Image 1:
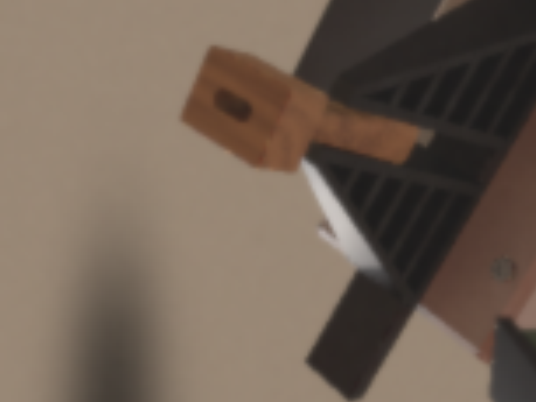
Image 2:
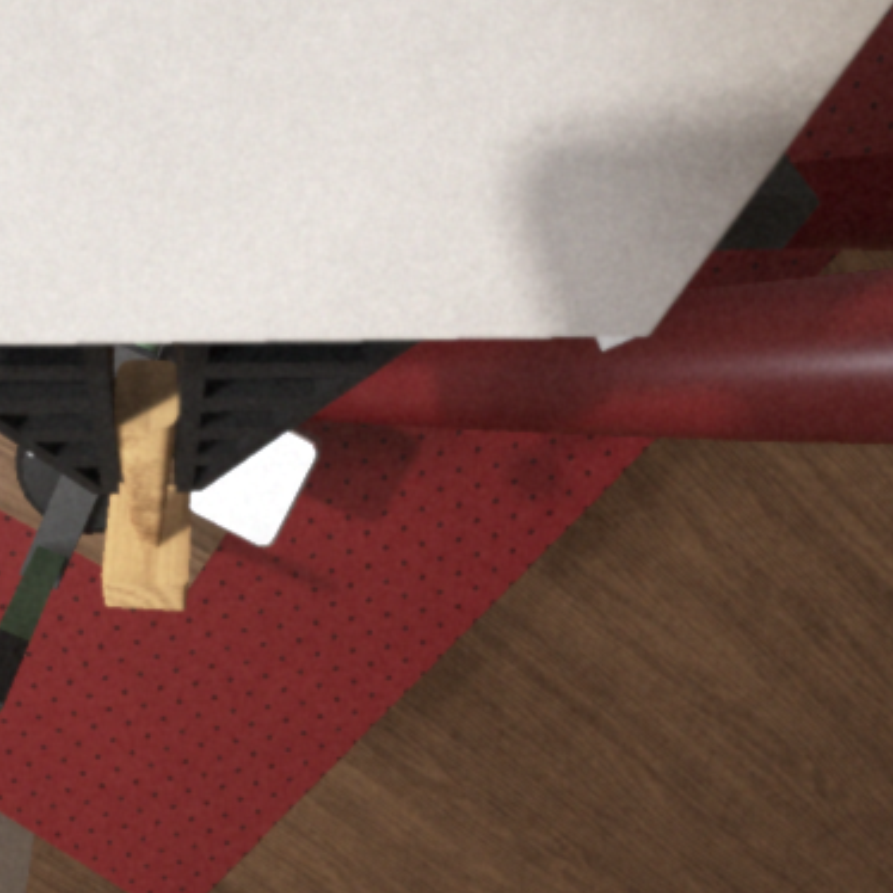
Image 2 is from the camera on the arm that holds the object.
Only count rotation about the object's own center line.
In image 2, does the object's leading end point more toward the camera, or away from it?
away
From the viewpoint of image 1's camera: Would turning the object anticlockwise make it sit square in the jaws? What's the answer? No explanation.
no
